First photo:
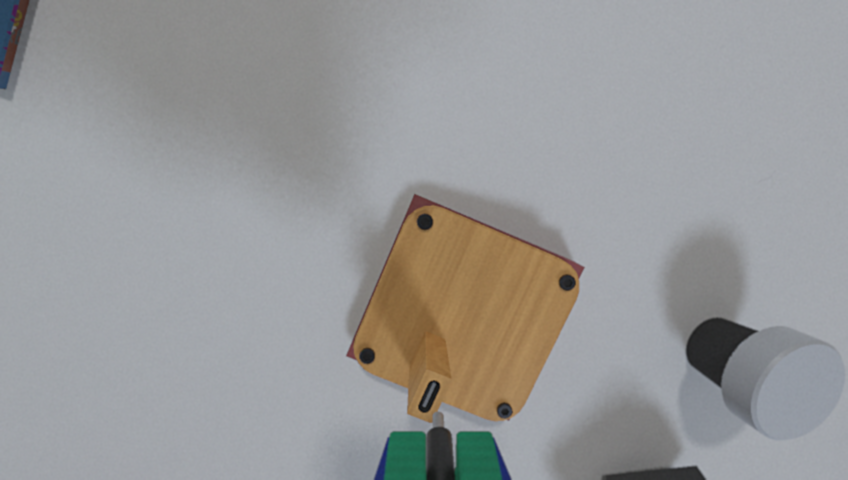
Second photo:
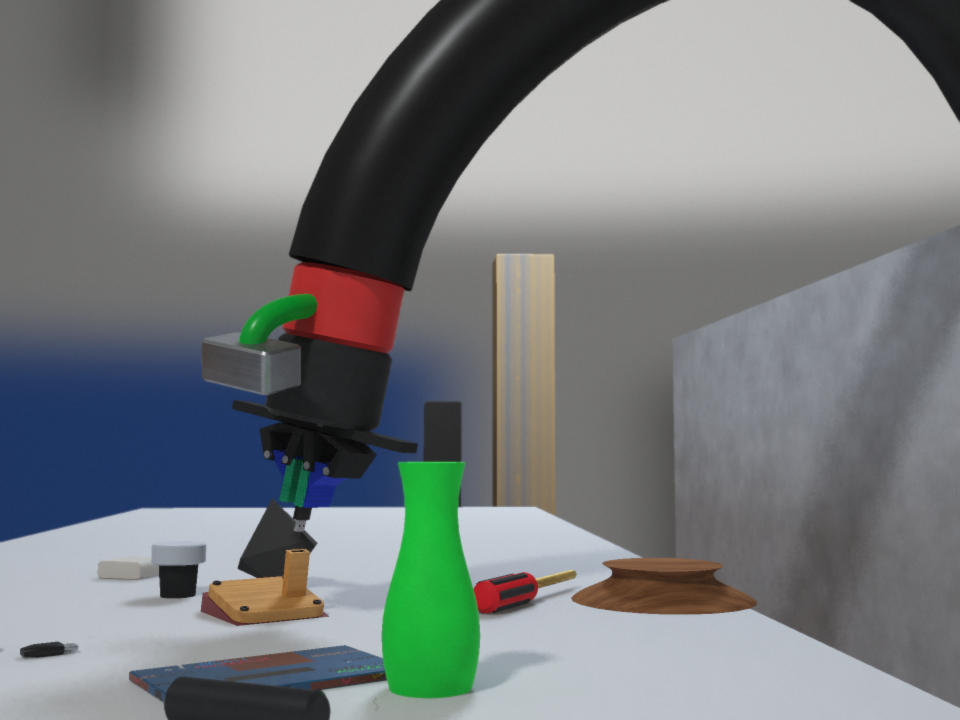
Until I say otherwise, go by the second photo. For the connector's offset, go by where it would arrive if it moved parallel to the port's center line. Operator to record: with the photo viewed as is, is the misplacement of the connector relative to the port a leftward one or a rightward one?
Leftward

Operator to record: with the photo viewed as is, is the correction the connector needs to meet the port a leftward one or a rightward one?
Rightward

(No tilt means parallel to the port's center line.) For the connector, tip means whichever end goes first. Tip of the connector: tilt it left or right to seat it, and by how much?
Right by 5°

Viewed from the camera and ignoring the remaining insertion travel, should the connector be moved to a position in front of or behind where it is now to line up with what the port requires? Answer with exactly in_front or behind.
in_front

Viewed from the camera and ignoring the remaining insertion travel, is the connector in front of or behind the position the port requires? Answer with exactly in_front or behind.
behind

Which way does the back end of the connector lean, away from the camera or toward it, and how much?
Away from the camera, 5 degrees.

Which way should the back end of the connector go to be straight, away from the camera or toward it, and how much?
Toward the camera, 5 degrees.

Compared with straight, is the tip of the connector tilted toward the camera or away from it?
The tip is tilted 5° toward the camera.
